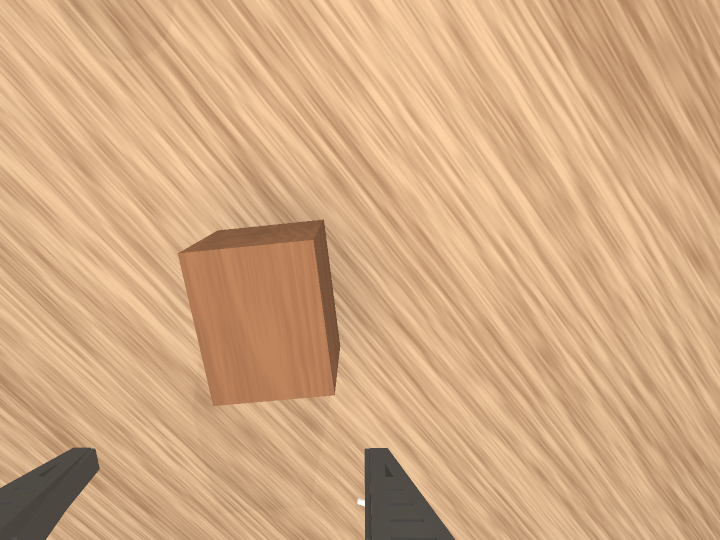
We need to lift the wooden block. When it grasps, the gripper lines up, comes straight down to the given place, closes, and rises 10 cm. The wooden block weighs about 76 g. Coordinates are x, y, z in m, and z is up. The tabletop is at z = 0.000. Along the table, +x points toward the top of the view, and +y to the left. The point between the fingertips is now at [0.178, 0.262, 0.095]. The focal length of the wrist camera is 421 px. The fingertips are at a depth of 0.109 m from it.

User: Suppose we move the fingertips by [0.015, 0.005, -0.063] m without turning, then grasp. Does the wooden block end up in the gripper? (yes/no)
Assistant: yes
